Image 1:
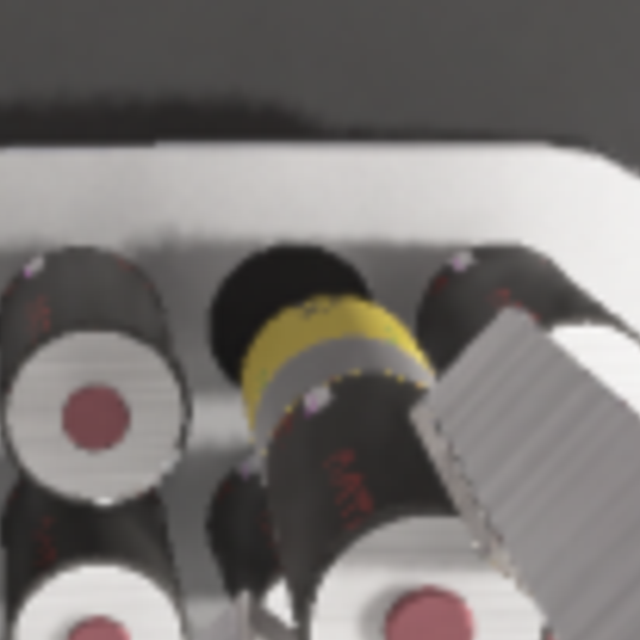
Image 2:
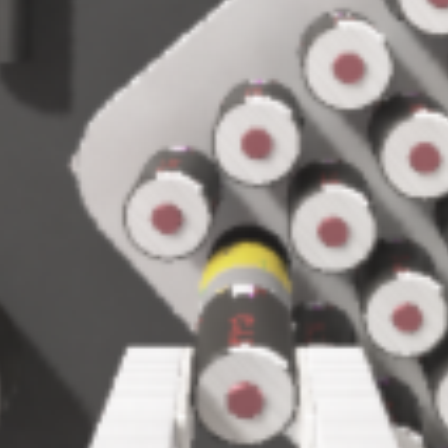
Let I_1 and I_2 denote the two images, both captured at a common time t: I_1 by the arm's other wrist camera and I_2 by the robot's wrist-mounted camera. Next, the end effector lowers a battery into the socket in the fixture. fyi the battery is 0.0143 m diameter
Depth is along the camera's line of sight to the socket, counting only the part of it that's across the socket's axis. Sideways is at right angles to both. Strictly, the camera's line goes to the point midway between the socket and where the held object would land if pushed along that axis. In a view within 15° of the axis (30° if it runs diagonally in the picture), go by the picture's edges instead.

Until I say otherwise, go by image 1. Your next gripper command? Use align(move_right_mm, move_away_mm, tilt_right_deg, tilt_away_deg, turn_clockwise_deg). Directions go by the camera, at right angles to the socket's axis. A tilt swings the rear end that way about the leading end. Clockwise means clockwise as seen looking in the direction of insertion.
align(-0.4, -0.8, 3, 2, 0)
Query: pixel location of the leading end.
(332, 383)
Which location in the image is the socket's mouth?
(292, 325)
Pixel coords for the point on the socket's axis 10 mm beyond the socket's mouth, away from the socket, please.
(310, 355)
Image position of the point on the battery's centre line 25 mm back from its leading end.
(372, 483)
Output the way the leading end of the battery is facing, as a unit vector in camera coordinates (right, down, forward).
[0.00, -0.36, 0.93]
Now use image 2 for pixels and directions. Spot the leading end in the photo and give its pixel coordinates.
(245, 284)
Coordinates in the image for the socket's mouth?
(248, 264)
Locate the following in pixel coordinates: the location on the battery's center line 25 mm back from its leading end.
(245, 334)
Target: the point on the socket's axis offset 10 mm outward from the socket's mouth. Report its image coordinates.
(247, 278)
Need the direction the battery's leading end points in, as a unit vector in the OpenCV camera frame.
[0.00, -0.35, 0.94]
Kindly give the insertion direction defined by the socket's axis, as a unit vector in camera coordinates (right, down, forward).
[0.03, -0.30, 0.95]
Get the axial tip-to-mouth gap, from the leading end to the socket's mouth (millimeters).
17.1
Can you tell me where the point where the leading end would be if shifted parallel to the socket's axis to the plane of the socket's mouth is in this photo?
(248, 260)
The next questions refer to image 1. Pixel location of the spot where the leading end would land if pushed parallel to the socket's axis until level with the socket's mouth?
(300, 330)
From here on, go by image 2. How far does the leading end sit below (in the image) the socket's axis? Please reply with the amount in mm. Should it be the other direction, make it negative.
-0.8
